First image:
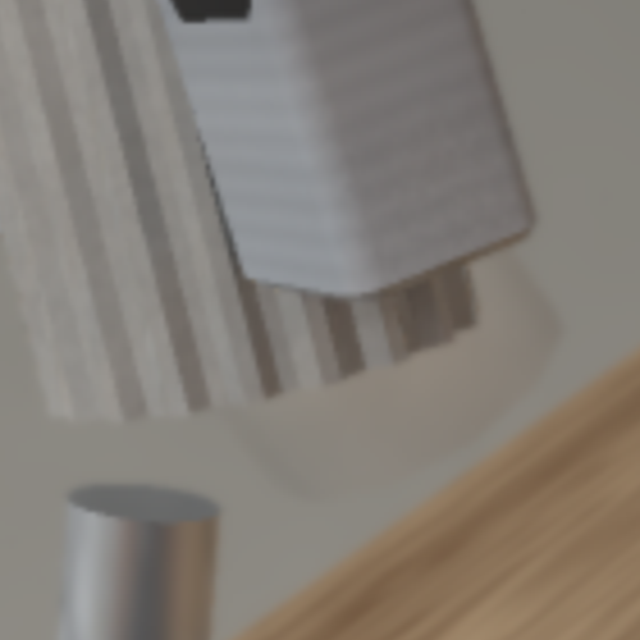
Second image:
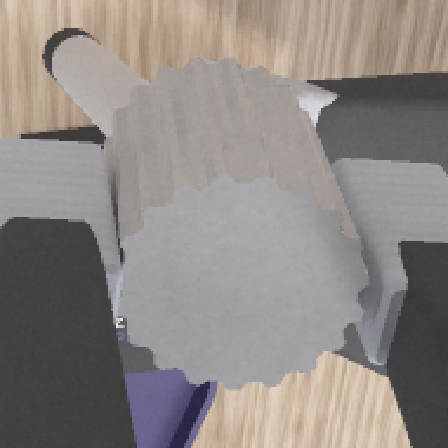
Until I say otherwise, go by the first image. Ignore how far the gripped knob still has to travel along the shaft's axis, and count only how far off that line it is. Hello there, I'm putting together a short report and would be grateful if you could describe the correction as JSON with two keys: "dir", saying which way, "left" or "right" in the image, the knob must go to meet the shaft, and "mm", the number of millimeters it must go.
{"dir": "left", "mm": 4}
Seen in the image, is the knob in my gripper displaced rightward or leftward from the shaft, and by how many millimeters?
Rightward, 4 mm
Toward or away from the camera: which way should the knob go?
Toward the camera
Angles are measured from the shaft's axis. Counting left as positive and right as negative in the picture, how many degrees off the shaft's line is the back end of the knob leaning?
18°
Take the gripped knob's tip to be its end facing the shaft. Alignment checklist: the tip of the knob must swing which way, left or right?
left
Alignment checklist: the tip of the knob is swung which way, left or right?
right
